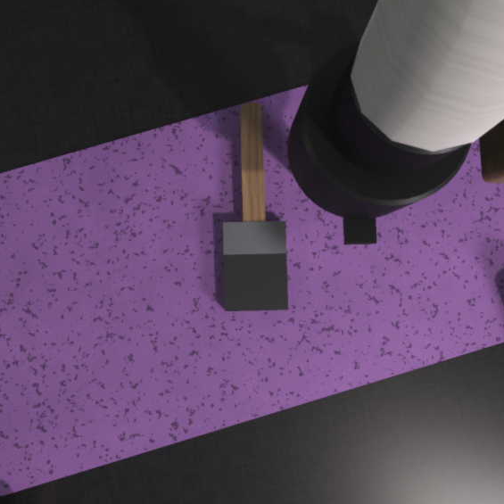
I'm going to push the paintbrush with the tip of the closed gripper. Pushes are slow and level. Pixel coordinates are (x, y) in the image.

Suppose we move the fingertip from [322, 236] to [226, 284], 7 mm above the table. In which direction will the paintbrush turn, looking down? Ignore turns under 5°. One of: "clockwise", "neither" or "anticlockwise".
clockwise
